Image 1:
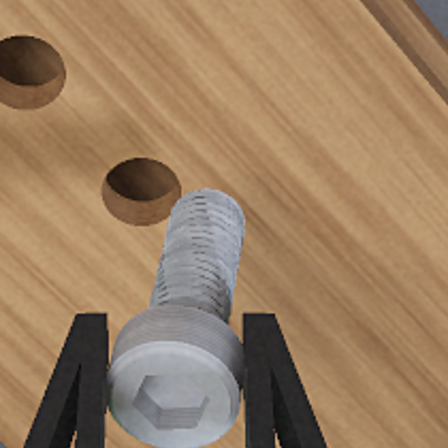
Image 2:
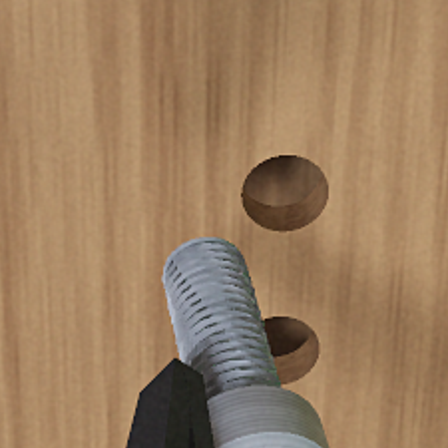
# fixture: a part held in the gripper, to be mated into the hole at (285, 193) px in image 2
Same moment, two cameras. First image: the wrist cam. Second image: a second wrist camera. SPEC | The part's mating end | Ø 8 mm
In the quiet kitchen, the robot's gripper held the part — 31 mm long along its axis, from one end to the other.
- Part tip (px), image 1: (208, 219)
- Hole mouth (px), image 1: (141, 192)
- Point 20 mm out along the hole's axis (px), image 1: (138, 295)
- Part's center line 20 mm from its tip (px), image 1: (184, 333)
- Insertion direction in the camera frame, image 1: [0.00, -0.60, 0.80]
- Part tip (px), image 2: (203, 268)
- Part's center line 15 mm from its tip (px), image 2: (230, 371)
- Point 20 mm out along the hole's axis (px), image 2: (306, 301)
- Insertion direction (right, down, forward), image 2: [-0.10, -0.49, 0.87]
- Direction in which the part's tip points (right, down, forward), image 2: [-0.19, -0.55, 0.81]
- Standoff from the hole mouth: 1.45 cm
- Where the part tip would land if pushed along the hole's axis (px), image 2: (195, 192)
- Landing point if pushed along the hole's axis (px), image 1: (206, 148)
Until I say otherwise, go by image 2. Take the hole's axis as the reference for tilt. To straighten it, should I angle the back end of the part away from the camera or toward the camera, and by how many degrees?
Toward the camera, 5 degrees
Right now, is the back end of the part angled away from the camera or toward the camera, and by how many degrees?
Away from the camera, 5 degrees
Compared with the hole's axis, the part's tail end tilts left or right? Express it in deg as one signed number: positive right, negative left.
5
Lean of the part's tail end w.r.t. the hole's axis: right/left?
Right
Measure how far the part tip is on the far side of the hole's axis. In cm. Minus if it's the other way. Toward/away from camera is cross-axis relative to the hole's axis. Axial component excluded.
-0.17
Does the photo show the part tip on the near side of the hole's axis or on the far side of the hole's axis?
Near side
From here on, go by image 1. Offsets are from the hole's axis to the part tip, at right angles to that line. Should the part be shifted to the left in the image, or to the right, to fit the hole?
It should be shifted to the left.
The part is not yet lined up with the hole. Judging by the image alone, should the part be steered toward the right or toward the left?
Toward the left
